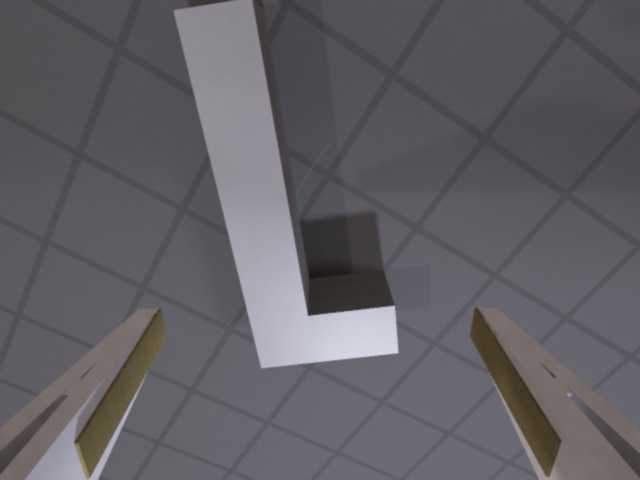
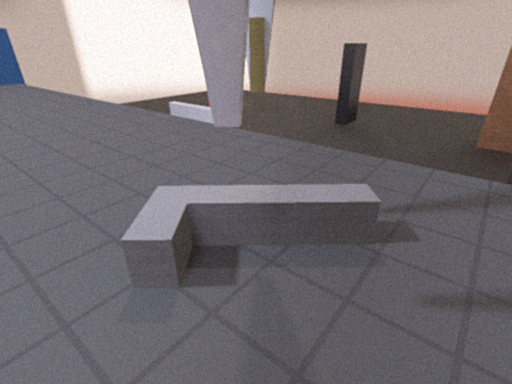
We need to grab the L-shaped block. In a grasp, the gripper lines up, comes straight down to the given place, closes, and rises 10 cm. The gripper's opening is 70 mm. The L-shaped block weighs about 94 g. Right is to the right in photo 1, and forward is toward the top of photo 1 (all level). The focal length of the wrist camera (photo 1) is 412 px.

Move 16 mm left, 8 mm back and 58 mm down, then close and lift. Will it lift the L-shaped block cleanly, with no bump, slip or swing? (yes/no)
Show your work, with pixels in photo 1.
Open fingertips: [177, 247] and [370, 247]
Their height above the table: 24 mm
Way in: clear.
The fingers overlap it by 4 mm from their tips.
Width at the pads: 22 mm
Once gripped, the pads press on it about 5° from head-on.
Weight: about 94 g
Center of mass: [282, 228], 6 mm horizontally from the middle of where it's gripped
The pads can hold that.
Answer: yes

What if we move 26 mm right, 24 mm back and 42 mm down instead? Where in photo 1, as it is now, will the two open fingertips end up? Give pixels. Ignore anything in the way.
[292, 309] and [494, 308]

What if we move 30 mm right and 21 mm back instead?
[297, 394] and [578, 393]
